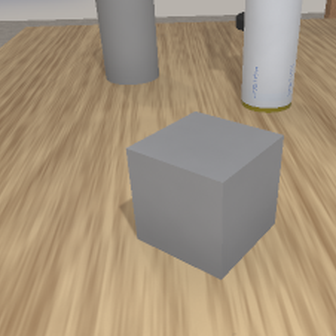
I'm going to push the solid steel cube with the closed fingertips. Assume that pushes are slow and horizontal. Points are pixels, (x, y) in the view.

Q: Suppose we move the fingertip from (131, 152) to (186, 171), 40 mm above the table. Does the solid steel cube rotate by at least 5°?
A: No.
